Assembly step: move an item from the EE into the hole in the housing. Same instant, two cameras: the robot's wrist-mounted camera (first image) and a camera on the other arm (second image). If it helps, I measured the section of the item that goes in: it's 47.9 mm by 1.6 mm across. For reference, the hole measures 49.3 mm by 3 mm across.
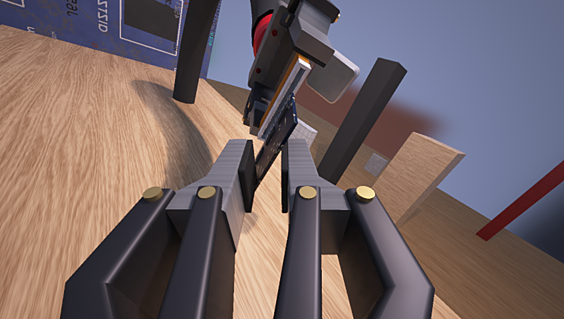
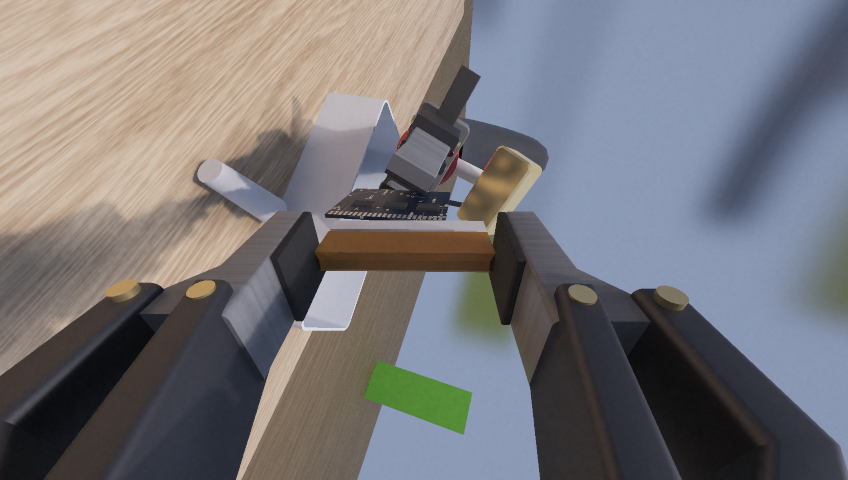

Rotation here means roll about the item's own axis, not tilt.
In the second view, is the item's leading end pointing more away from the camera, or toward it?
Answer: Toward
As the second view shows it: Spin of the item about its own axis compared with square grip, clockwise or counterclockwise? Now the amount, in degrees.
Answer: Counterclockwise, 29°
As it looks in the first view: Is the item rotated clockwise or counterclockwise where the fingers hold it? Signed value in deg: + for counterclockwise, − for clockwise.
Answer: -29
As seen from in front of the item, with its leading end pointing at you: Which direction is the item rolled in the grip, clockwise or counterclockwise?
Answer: Counterclockwise
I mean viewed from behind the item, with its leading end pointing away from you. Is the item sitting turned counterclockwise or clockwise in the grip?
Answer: Clockwise
